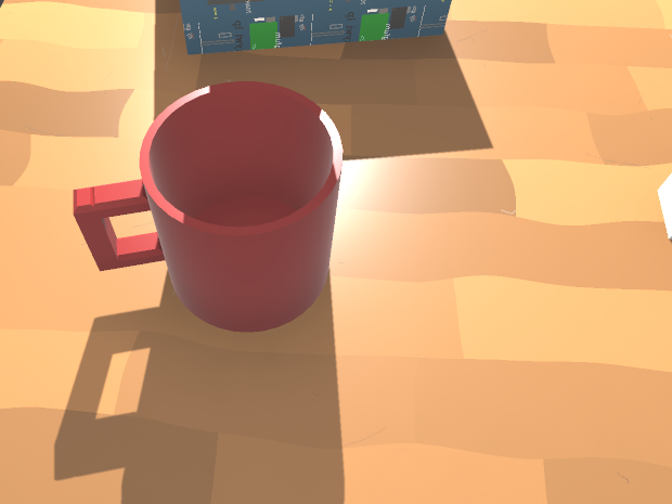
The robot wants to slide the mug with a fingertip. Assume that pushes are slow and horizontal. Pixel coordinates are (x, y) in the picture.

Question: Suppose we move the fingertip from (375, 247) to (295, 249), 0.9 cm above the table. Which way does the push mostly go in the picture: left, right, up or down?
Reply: left

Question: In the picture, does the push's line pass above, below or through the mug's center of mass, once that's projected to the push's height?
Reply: Through it

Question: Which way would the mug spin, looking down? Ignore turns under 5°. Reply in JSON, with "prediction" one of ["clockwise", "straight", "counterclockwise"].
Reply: {"prediction": "straight"}
